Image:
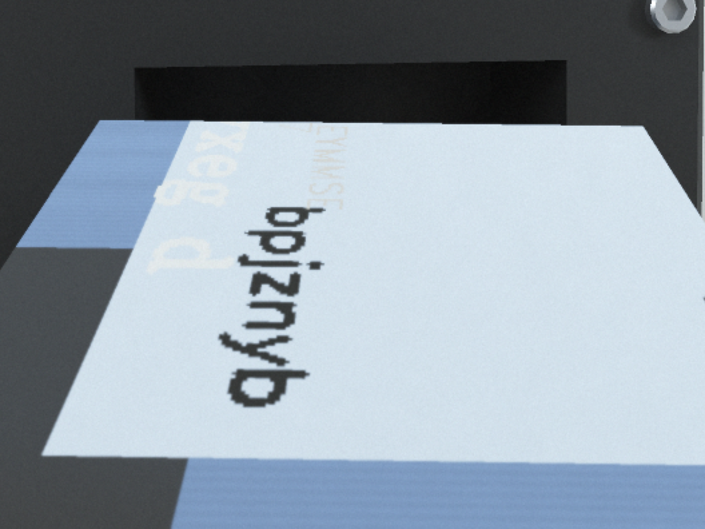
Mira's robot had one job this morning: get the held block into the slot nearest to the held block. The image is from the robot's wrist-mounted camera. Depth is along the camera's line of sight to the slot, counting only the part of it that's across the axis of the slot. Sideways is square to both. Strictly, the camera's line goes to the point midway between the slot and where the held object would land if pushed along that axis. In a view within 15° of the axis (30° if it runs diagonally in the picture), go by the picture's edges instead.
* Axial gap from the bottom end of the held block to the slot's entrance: 17.1 mm
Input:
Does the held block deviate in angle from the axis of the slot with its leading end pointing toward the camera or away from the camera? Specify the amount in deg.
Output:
Toward, 13°
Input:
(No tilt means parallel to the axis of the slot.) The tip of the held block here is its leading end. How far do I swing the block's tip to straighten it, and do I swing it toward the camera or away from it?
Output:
13°, away from the camera
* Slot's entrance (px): (360, 279)
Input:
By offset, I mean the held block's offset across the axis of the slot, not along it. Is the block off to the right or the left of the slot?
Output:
It's off to the left.
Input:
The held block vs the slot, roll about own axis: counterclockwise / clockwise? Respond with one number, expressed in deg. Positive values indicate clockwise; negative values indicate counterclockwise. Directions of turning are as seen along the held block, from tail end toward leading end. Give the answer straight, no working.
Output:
-1
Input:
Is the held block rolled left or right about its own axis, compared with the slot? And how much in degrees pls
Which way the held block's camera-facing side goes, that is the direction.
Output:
Left, 1°
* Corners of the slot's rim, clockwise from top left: (134, 67), (566, 60), (565, 471), (142, 510)
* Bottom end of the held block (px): (368, 342)
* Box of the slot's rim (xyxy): [134, 60, 566, 510]
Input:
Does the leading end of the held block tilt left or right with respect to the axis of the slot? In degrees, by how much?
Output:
Right, 16°
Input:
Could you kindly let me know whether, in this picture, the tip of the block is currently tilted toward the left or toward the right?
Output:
The tip is tilted toward the right.
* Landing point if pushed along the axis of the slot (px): (343, 285)
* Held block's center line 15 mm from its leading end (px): (367, 470)
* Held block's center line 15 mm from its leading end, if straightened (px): (399, 414)
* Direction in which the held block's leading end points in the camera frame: [0.01, -0.36, 0.93]
